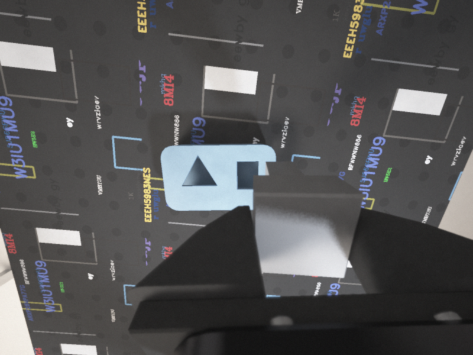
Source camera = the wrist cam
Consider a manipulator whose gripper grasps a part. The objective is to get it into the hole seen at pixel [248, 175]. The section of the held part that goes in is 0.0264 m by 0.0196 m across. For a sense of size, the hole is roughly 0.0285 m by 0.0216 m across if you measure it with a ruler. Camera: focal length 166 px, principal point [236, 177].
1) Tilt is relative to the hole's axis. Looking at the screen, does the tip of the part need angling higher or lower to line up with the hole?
Lower
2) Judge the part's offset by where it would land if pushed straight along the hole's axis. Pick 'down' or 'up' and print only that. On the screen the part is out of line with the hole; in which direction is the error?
up
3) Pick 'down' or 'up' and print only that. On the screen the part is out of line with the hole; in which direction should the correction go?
down
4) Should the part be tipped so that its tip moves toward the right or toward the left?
Its tip should move toward the left.
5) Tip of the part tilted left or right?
Right
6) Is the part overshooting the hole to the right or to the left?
right
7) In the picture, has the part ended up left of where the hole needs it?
No
